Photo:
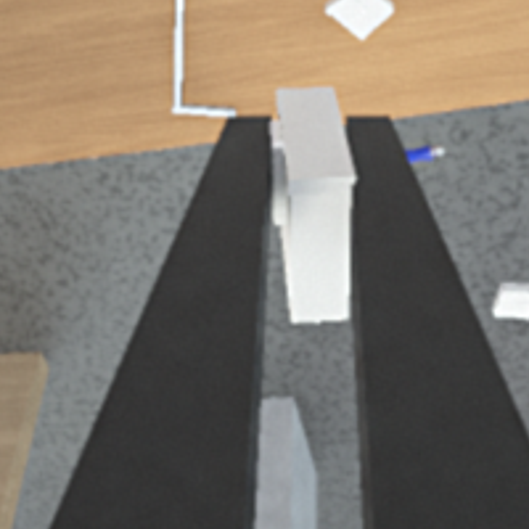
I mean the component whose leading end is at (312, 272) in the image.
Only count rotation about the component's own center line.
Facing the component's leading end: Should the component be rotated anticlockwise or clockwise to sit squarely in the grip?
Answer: Anticlockwise

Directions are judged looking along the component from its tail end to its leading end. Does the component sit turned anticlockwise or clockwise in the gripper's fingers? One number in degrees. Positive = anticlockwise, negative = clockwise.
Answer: 5

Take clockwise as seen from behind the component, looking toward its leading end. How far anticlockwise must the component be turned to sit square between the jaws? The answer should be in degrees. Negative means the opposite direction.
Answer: -5
